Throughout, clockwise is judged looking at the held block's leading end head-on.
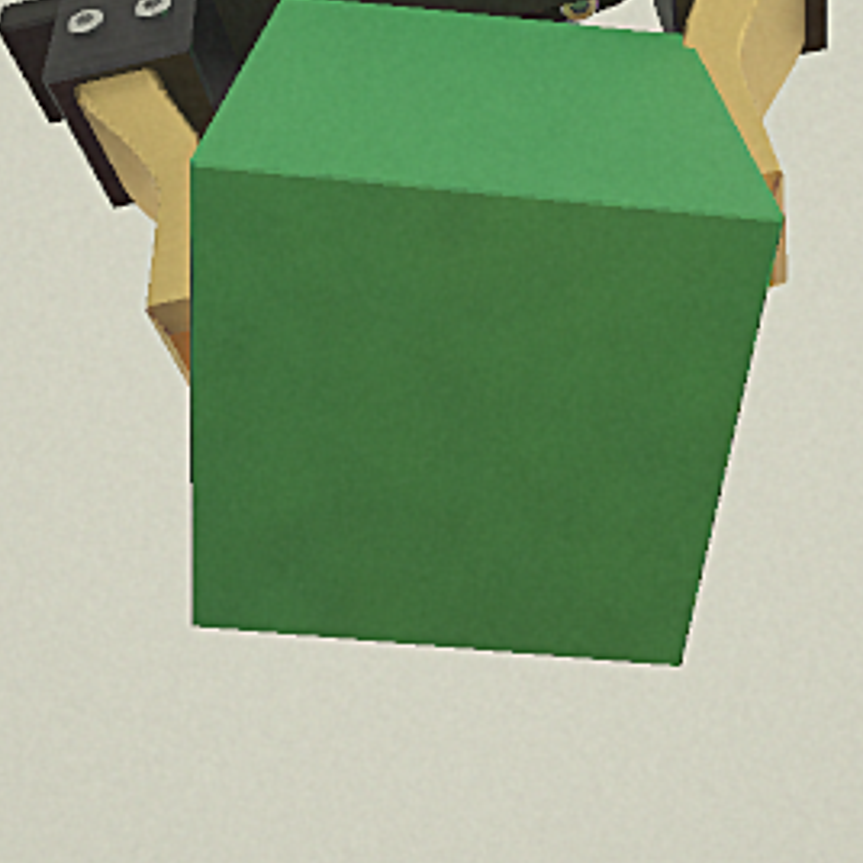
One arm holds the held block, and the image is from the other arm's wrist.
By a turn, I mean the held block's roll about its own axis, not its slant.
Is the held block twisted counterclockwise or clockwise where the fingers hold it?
Clockwise
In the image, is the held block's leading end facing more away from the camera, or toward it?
Toward
